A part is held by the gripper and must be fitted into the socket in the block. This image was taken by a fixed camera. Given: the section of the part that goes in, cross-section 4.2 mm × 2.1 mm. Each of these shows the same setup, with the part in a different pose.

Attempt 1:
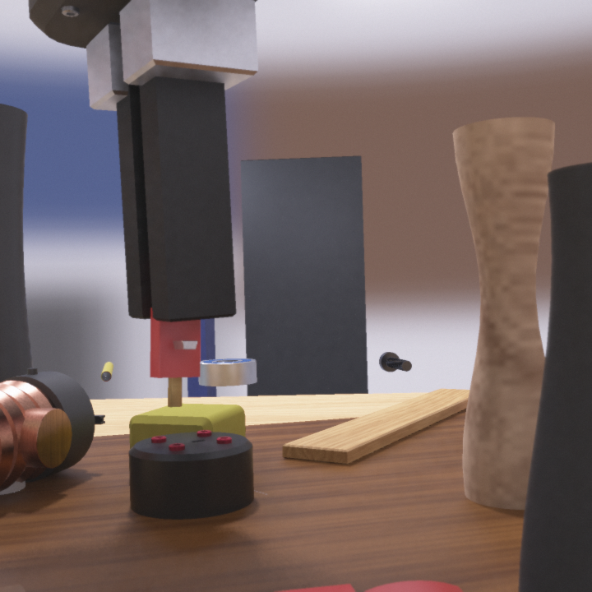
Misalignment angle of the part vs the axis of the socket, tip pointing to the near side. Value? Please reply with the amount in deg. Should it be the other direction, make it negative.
3
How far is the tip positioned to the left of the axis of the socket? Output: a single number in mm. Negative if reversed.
6
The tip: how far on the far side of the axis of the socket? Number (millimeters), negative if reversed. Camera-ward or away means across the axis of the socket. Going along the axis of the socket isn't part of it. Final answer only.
-3
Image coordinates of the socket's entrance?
(198, 440)
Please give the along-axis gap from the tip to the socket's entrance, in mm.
11

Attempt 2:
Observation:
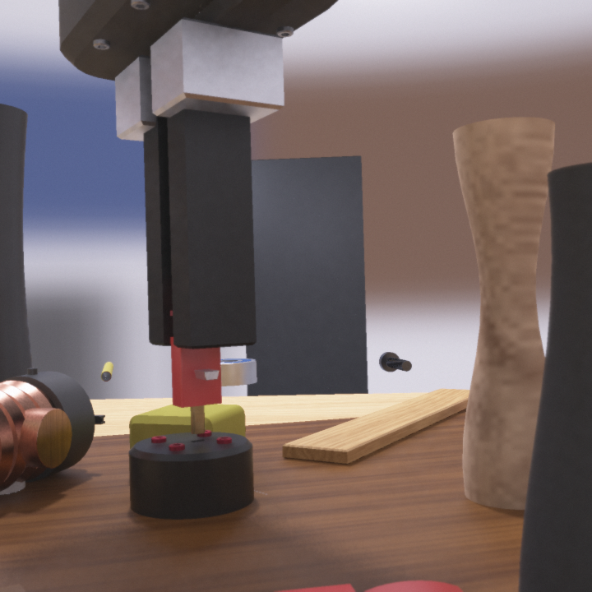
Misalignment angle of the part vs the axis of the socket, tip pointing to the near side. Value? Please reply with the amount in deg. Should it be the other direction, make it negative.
0
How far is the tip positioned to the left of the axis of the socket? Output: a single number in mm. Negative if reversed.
0
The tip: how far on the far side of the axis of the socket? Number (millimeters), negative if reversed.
0
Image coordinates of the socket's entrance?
(198, 440)
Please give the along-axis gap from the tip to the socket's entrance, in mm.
2

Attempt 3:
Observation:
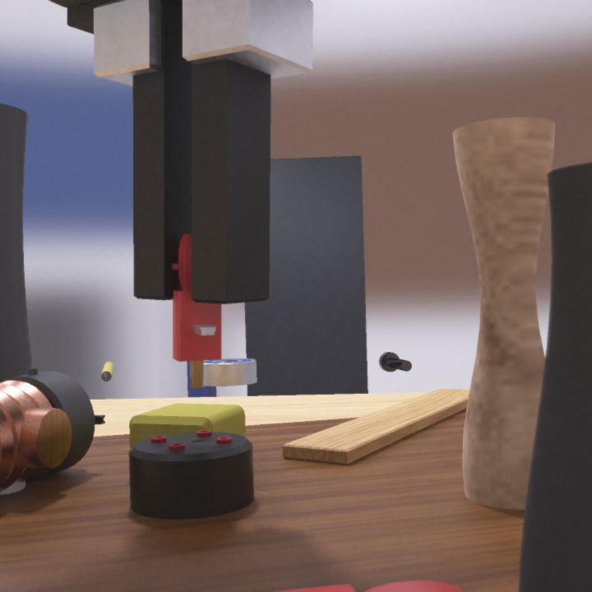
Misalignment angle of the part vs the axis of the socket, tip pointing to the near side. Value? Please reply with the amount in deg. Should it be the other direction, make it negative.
-4
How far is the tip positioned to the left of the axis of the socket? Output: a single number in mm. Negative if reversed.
0
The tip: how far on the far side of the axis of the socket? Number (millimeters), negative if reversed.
0
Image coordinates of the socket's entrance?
(198, 440)
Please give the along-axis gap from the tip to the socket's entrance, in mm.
16
